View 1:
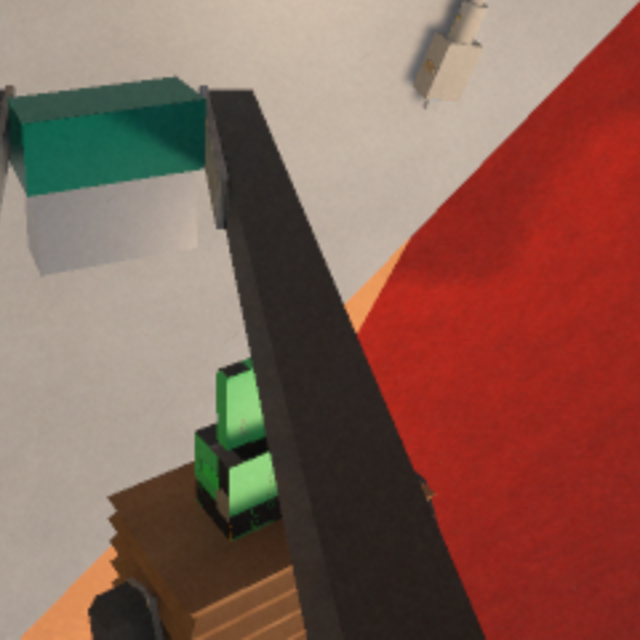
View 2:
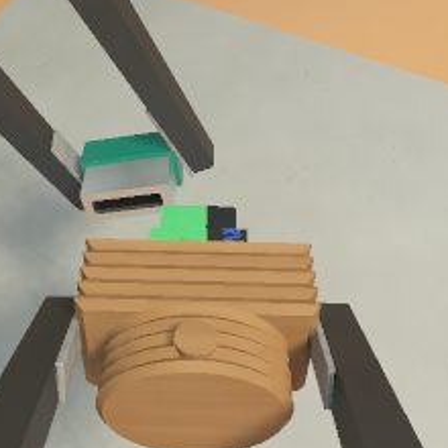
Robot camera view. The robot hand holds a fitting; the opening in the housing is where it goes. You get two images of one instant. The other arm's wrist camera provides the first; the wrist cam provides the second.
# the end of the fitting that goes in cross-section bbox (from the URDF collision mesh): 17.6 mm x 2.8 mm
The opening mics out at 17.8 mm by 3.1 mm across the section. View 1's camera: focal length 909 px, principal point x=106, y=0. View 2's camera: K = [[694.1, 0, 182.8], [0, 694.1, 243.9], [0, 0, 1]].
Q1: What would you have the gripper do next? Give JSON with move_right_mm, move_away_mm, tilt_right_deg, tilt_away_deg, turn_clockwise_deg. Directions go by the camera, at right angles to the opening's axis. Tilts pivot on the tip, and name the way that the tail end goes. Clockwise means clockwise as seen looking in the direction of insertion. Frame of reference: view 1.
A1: {"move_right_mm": -23.6, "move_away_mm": 1.3, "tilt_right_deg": 0, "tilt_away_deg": 0, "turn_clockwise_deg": -11}
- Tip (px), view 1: x=268, y=356
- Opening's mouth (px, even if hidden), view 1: x=111, y=247
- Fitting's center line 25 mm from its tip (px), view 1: x=269, y=496
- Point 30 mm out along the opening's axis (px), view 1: x=120, y=419
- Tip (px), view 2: x=198, y=210
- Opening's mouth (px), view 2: x=127, y=203
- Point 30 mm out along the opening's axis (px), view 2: x=116, y=282
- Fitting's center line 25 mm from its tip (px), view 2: x=197, y=285
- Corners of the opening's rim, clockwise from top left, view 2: x=94, y=203, x=158, y=195, x=160, y=204, x=97, y=211
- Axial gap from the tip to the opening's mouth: 1.79 cm
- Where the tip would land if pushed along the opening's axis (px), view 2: x=200, y=166
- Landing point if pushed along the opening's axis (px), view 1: x=267, y=250
